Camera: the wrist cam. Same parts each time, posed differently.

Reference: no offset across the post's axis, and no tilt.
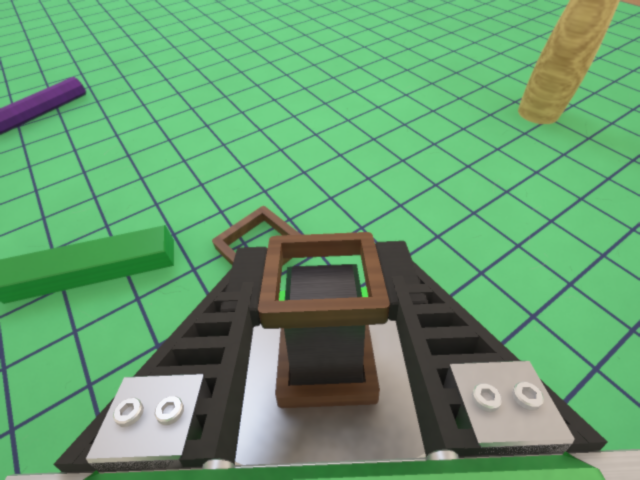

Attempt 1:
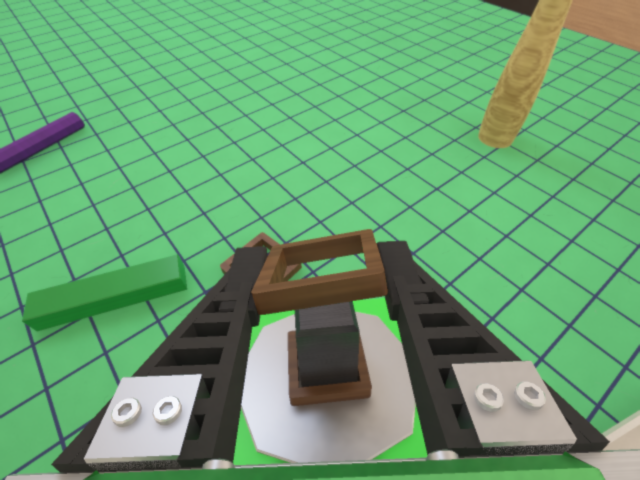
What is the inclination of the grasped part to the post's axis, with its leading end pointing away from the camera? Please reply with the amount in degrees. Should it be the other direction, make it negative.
-16
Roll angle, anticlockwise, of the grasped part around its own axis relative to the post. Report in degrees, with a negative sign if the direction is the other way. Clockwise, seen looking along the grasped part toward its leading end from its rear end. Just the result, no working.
-6
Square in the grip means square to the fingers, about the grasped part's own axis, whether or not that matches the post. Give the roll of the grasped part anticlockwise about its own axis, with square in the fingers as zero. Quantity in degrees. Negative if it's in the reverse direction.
-3
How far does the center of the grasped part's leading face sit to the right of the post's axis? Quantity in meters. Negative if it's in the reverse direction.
0.0002
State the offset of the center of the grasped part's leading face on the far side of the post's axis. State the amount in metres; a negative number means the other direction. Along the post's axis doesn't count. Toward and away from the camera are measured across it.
-0.0184
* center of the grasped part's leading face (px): (323,276)
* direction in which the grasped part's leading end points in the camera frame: [0.20, 0.92, 0.33]

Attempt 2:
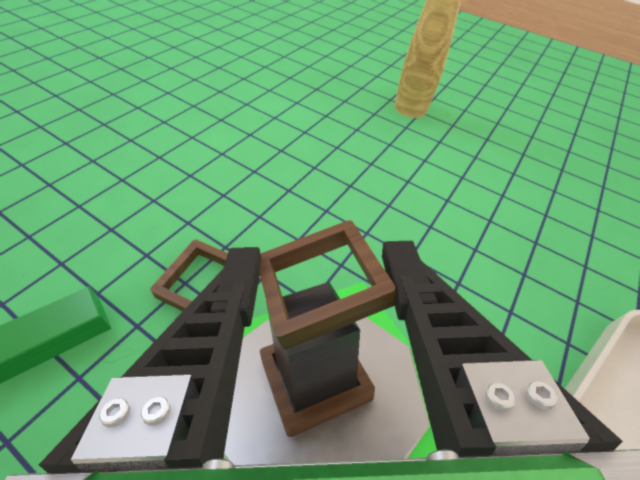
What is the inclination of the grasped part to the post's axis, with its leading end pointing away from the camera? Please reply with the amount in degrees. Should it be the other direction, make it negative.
4
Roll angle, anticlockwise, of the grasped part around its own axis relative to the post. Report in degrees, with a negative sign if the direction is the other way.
-6
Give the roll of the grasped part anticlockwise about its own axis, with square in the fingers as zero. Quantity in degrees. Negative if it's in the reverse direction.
16
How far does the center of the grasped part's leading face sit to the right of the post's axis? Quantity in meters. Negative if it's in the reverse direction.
0.0046
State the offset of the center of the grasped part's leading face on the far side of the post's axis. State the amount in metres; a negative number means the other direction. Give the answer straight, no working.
0.0014
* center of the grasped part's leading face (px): (323,284)
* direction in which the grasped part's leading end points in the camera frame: [0.22, 0.72, 0.65]

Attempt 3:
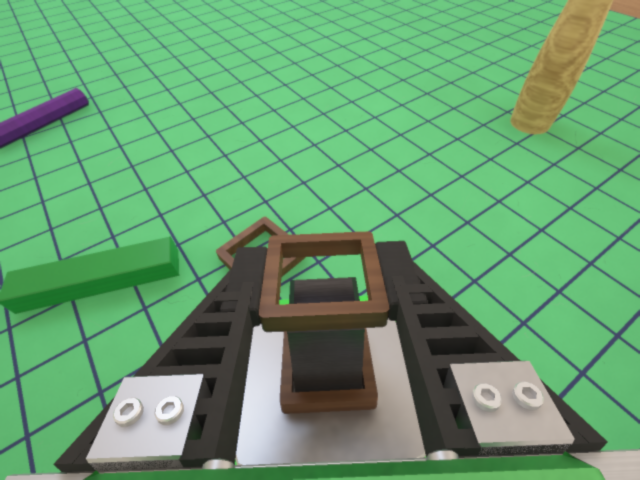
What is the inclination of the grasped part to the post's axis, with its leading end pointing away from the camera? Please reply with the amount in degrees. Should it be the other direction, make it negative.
3
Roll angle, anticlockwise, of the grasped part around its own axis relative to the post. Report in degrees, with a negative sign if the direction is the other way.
-1
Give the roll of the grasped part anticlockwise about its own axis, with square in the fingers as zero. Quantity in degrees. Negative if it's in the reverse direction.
0
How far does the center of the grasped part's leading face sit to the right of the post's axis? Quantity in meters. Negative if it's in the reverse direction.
-0.0002
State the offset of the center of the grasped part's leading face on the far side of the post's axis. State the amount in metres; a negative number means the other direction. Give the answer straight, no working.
-0.0026
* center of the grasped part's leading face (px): (322,284)
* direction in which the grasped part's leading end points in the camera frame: [0.04, 0.78, 0.63]
